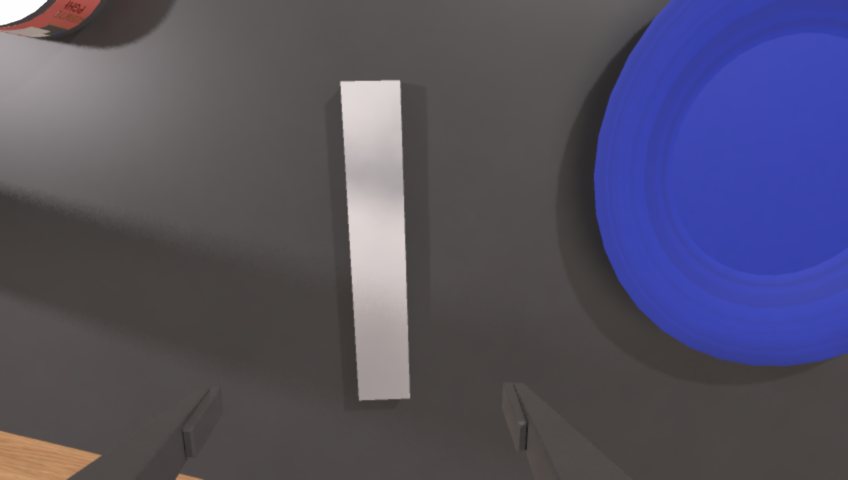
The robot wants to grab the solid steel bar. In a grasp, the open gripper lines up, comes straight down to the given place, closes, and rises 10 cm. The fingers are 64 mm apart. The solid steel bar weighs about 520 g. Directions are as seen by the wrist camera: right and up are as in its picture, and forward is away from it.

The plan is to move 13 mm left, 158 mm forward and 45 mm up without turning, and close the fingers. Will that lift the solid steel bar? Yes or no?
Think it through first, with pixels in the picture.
Open fingertips: (315, 224) and (433, 224)
Their height above the table: 5 mm
Way in: clear.
The fingers overlap it by 8 mm from their tips.
Width at the pads: 29 mm
Once gripped, the pads press on it head-on.
Weight: about 520 g
Center of mass: (378, 249), 14 mm horizontally from the middle of where it's gripped
The pads can hold that.
Answer: Yes

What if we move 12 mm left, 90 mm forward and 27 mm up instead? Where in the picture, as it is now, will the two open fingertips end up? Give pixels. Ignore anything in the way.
(283, 263) and (439, 262)

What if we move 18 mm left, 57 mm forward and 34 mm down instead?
(238, 444) and (424, 440)

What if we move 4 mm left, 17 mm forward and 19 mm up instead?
(231, 307) and (475, 304)

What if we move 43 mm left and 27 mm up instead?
(35, 280) and (318, 277)

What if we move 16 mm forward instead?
(248, 379) and (492, 375)

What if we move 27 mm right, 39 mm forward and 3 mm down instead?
(362, 368) and (569, 365)

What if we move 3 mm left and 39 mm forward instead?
(263, 358) and (471, 355)
